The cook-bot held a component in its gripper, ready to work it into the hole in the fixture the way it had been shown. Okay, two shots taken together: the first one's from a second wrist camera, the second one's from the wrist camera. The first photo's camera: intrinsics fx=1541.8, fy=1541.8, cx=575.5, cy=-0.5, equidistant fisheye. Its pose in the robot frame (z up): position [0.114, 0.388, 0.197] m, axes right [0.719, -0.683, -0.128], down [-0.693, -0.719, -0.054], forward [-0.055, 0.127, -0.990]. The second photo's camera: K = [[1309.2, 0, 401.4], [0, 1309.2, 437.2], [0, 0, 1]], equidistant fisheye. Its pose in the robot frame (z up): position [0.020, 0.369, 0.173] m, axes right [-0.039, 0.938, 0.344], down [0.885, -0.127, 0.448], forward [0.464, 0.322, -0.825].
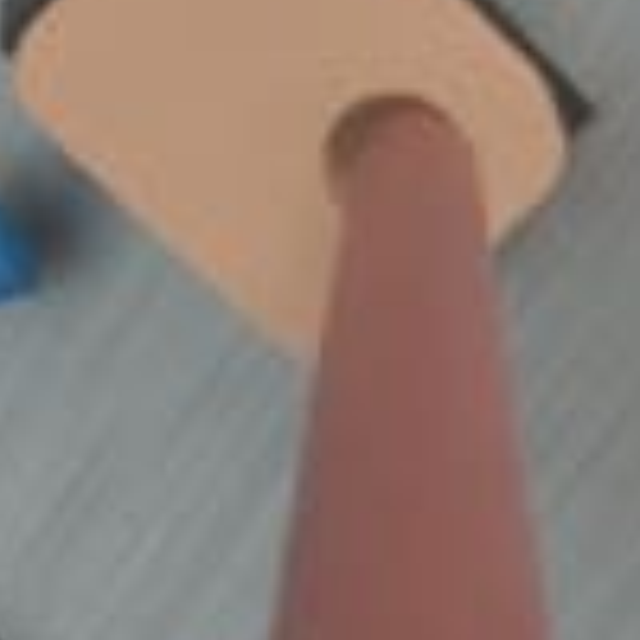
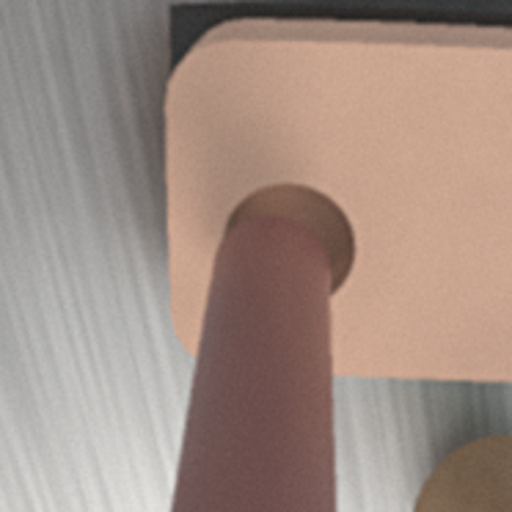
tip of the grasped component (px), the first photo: [416, 174]
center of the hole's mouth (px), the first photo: [394, 163]
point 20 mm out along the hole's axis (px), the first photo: [395, 219]
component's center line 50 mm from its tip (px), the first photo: [413, 317]
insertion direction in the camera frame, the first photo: [-0.12, -0.20, 0.97]
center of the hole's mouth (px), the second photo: [288, 247]
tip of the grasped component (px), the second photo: [271, 270]
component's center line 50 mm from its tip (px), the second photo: [256, 479]
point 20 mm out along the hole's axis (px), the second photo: [274, 306]
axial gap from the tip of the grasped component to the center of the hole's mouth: 4.1 mm
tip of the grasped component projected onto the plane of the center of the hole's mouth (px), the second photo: [274, 259]
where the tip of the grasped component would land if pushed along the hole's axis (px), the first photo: [415, 164]
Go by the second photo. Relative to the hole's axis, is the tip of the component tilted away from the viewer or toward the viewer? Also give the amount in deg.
toward, 1.0 degrees
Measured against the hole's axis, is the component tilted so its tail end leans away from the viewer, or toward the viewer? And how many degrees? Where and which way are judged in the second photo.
away, 1.0 degrees
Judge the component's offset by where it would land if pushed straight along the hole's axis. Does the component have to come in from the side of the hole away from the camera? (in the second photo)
Yes
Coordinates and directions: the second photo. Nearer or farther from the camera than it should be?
farther
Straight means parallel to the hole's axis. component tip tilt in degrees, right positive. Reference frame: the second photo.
-3.9
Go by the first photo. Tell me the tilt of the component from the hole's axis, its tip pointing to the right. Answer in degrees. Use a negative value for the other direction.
+1.1
